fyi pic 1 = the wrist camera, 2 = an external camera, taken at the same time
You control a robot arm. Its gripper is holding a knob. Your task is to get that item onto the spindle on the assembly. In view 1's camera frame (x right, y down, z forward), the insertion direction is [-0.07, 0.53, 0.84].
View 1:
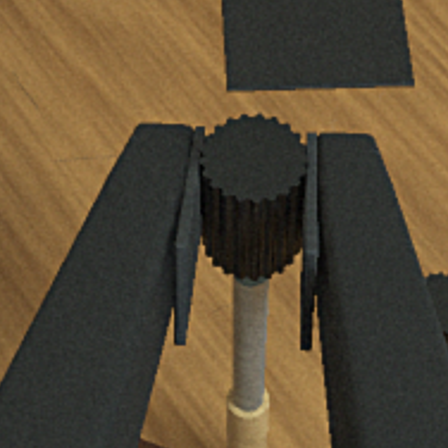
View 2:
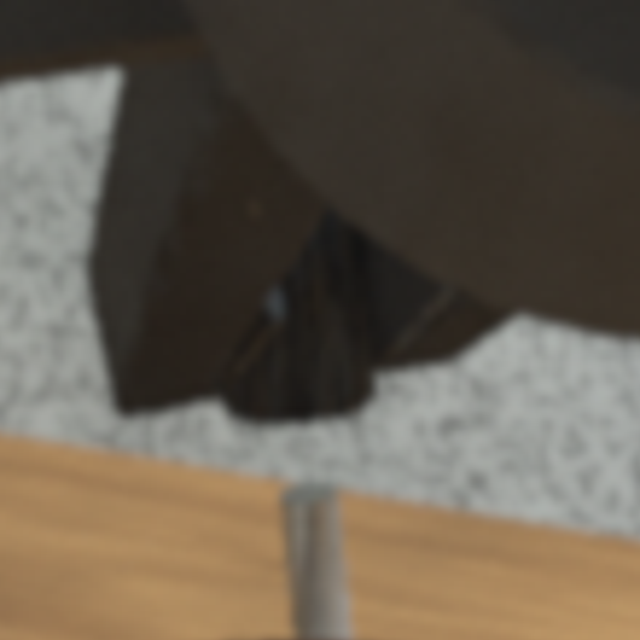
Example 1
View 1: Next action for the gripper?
It's lined up and straight, so push it straight on.

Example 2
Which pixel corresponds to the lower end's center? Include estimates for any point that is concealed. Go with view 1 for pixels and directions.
[252, 238]

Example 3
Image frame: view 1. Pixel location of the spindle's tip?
[251, 270]

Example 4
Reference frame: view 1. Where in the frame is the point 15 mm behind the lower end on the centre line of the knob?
[253, 178]

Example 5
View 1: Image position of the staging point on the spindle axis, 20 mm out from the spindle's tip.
[252, 195]

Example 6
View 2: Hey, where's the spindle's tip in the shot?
[308, 492]

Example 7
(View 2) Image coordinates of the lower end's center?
[300, 401]

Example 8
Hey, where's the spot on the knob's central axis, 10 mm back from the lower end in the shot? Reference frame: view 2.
[290, 299]

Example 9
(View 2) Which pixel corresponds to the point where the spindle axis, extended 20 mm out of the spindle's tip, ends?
[289, 289]

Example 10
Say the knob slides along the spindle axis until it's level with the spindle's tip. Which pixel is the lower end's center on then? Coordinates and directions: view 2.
[309, 492]

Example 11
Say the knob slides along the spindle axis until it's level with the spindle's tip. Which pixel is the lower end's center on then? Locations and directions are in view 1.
[251, 270]
